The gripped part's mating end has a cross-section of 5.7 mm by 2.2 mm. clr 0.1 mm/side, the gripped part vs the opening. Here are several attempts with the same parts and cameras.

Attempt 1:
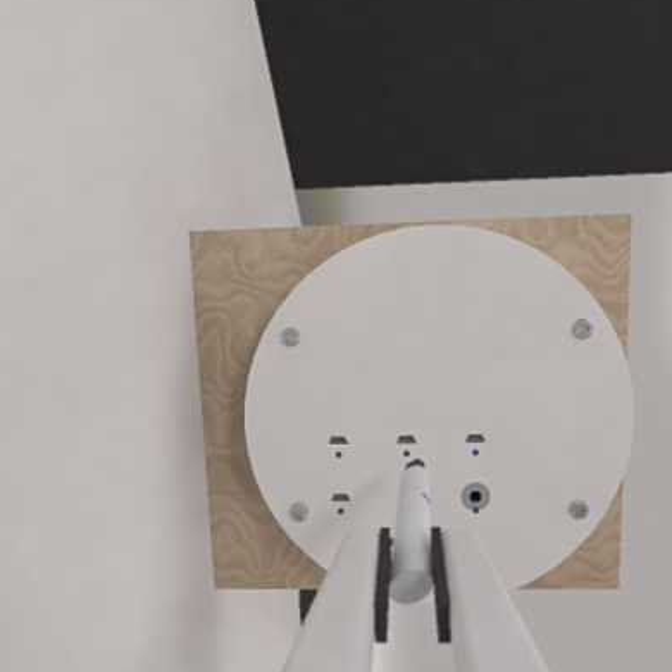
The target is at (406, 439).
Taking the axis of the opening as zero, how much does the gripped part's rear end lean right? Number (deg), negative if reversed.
-1

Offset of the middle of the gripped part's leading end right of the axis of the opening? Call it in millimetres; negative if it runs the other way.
2

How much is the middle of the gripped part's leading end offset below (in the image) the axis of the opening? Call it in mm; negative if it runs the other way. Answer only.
2

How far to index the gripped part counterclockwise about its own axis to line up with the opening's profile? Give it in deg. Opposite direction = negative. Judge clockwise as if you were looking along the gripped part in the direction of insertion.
-28
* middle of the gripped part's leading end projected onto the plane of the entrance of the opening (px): (412, 447)

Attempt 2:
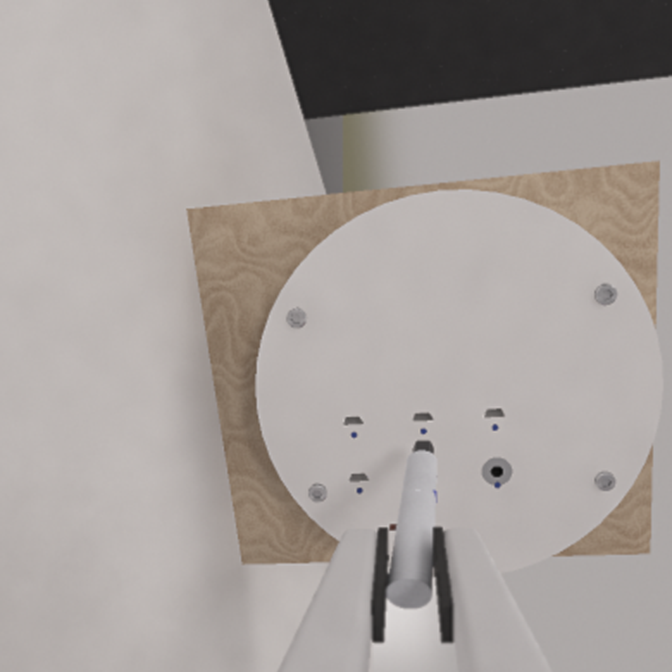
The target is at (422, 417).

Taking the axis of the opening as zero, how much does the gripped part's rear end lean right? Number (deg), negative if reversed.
-1

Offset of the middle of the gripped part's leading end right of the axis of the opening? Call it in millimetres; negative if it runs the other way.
1

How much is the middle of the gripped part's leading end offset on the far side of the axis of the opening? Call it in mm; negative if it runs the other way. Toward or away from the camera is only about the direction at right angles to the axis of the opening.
3

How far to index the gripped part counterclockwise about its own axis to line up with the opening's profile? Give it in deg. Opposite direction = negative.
3
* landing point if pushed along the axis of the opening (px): (424, 426)

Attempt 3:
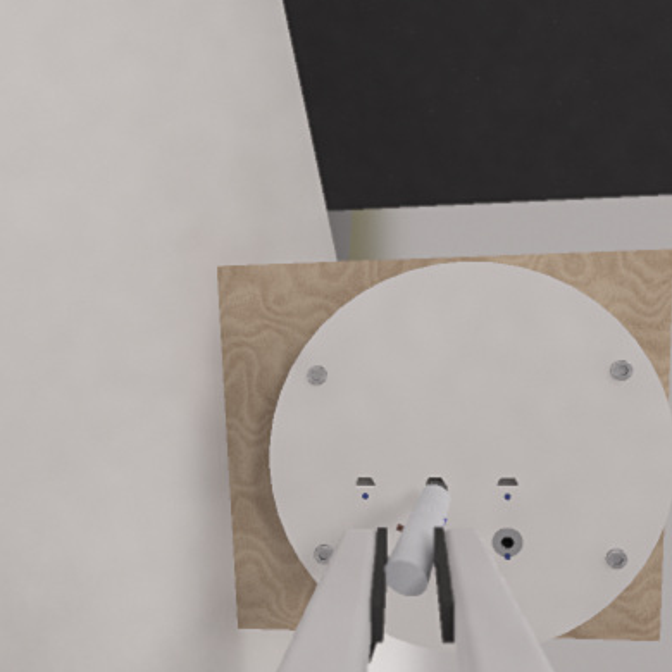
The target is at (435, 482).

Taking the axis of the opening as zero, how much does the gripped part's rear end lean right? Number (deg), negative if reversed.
-4

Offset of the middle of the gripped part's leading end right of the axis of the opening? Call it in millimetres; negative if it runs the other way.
1

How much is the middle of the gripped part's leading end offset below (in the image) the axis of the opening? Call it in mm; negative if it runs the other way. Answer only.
-2

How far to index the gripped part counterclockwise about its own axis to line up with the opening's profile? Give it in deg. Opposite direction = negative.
23
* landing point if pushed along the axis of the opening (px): (439, 475)

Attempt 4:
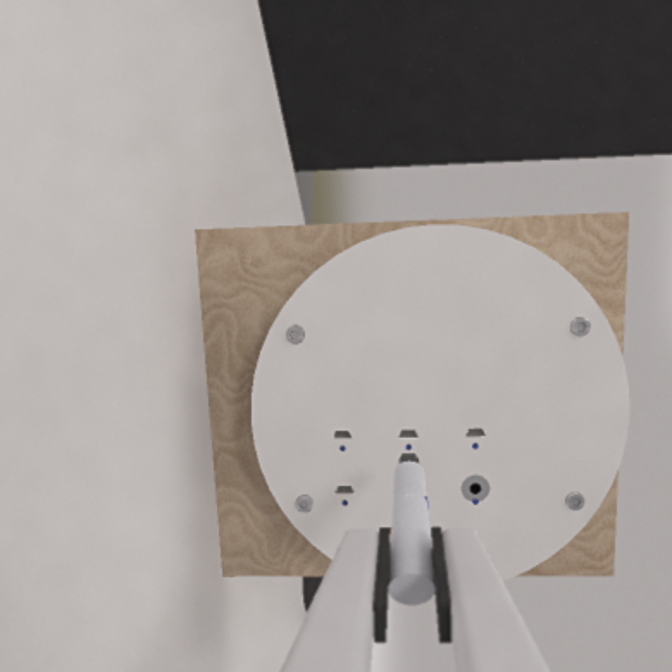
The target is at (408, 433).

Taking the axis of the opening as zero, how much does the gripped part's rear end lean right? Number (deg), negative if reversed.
0

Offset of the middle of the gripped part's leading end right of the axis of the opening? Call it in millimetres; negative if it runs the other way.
0

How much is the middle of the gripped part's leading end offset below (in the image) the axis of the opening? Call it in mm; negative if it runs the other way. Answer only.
0

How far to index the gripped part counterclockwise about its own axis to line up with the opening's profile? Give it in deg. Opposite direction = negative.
0
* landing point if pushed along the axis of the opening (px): (408, 433)

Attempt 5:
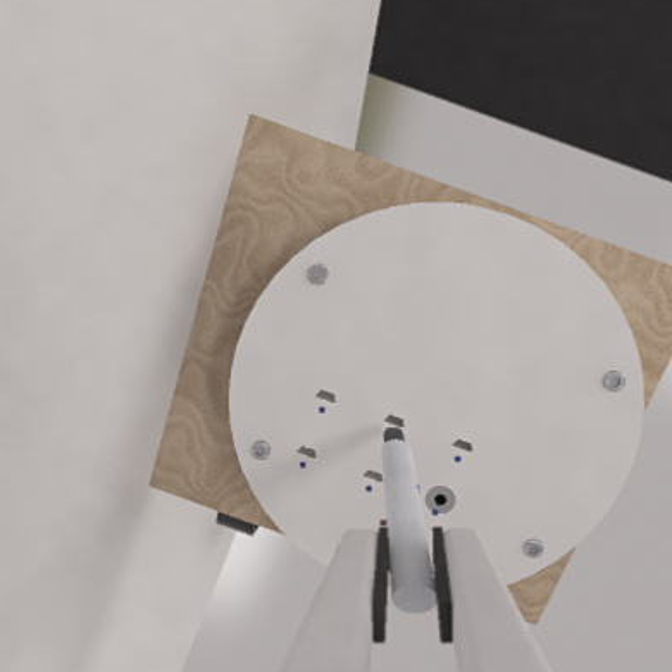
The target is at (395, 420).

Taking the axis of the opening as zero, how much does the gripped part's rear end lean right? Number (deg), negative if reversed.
5

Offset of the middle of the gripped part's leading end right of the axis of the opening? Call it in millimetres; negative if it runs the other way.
0

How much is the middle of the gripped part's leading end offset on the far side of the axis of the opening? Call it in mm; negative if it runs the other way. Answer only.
0

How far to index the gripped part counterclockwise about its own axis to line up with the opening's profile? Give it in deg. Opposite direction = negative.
-13
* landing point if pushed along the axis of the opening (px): (395, 421)

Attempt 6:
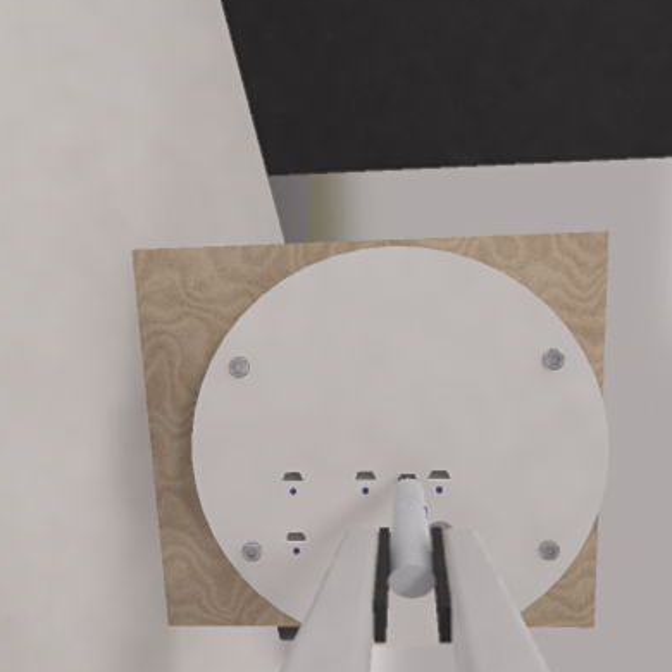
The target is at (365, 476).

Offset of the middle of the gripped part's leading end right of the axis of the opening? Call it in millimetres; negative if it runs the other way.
12

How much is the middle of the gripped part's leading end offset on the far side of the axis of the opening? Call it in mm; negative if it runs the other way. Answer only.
-2

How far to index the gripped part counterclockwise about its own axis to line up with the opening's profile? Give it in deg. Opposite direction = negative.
0
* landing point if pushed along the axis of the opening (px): (407, 474)

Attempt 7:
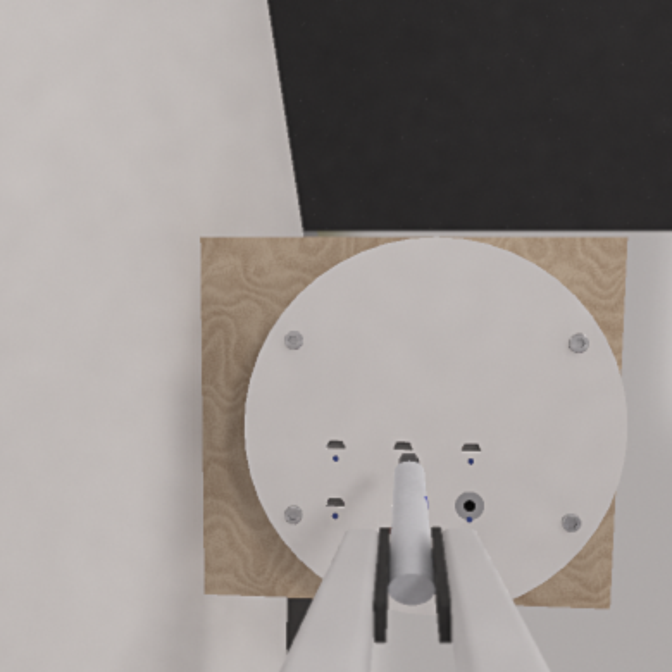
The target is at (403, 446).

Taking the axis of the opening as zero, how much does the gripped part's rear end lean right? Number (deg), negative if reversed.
0

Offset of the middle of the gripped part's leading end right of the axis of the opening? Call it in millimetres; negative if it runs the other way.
2

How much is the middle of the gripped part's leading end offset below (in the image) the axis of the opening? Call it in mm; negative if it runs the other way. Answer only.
0

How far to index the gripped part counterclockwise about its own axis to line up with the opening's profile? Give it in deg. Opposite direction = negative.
-2
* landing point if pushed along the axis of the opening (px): (408, 444)

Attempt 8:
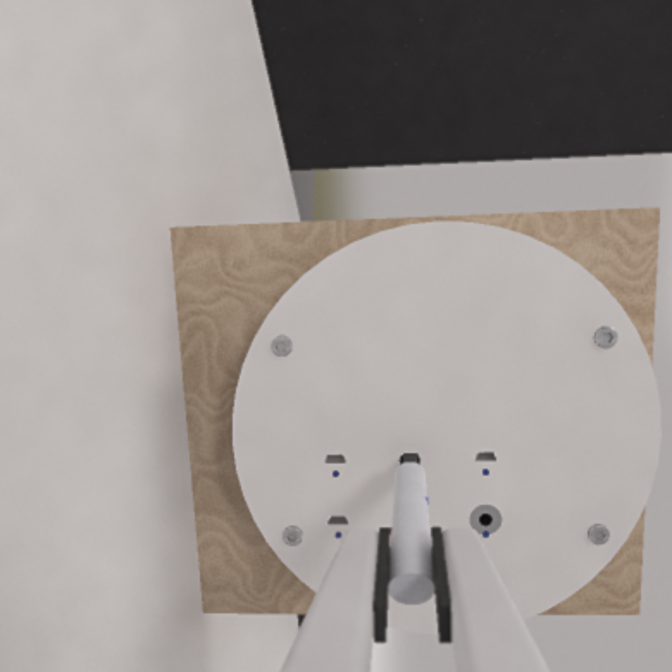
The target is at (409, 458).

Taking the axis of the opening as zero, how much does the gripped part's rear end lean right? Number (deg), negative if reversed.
0

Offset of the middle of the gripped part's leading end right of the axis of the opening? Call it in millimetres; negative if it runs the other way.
0

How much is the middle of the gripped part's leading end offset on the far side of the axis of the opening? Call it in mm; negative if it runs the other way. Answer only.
0

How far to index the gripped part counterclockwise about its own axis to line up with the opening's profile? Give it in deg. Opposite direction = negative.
0
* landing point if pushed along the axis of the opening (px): (409, 458)
